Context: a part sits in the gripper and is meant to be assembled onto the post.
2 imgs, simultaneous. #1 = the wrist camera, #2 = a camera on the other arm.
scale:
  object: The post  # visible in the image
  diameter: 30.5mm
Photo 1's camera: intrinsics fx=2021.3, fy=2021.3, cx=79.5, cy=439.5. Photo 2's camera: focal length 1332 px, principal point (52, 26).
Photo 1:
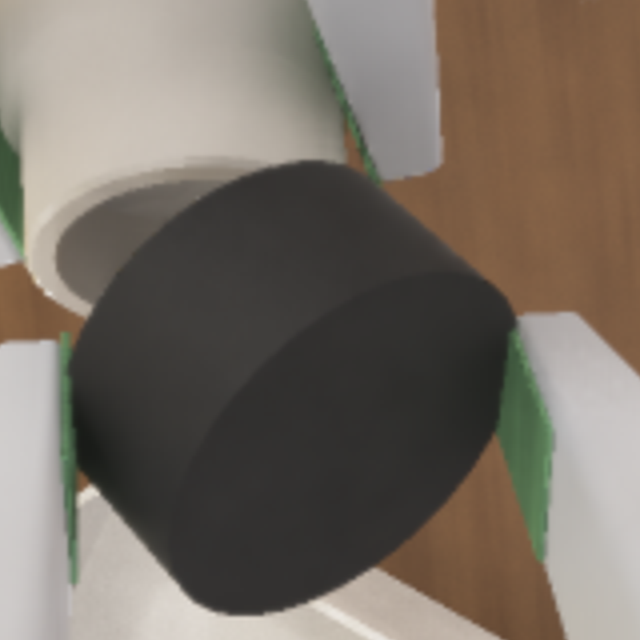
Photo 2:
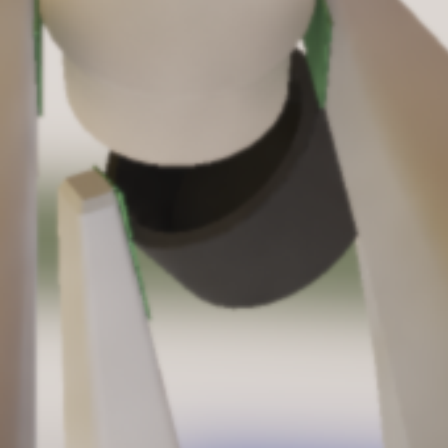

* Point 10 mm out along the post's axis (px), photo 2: (175, 127)
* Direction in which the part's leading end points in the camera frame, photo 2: [-0.62, -0.59, -0.53]
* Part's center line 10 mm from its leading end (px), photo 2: (243, 173)
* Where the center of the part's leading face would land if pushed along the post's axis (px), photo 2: (206, 88)
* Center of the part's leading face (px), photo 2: (205, 135)
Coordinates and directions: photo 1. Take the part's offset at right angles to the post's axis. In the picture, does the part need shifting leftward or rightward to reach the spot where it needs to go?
It needs shifting leftward.
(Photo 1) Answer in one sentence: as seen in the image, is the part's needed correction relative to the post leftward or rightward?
Its needed correction is leftward.
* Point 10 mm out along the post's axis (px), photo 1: (195, 350)
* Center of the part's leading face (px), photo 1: (233, 334)
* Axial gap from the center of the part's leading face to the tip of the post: 10.3 mm
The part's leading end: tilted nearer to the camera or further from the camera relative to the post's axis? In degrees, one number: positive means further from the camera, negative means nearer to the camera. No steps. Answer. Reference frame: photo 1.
15
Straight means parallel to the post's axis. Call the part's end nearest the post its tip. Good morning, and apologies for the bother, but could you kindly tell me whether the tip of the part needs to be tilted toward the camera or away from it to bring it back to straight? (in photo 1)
Toward
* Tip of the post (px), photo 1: (189, 255)
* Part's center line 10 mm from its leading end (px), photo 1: (299, 401)
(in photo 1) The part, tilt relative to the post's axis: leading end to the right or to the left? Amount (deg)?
31° left
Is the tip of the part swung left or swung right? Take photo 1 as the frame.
It's swung left.
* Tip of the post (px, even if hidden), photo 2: (175, 80)
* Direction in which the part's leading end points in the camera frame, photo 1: [-0.52, -0.61, 0.60]
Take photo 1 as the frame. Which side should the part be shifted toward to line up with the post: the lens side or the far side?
the far side
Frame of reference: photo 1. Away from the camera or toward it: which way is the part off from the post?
toward
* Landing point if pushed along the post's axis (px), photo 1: (225, 236)
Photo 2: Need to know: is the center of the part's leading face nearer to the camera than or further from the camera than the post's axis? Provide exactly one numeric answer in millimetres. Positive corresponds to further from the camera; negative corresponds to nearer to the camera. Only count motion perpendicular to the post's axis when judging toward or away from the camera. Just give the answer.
-1.3
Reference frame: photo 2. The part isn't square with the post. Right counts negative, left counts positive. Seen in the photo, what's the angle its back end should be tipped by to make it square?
34°
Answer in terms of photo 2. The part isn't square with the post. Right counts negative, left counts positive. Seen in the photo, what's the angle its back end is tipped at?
-34°
